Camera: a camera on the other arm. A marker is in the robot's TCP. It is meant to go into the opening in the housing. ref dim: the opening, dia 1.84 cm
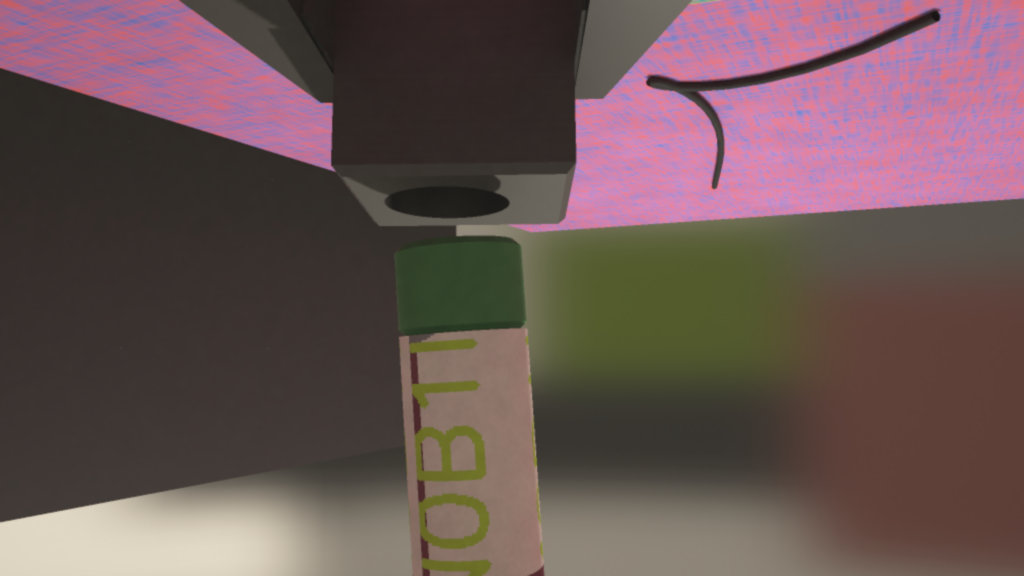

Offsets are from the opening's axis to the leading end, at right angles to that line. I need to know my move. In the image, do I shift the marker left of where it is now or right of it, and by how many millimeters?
Left of it, 1.5 mm

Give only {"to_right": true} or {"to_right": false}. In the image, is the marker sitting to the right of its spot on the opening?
{"to_right": true}

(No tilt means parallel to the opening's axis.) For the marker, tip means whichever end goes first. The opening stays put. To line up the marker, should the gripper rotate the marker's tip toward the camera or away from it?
Rotate the tip 4° away from the camera.

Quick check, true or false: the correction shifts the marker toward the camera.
False

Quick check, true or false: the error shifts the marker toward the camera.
True

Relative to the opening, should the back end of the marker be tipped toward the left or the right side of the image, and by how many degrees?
Toward the left side, 4 degrees
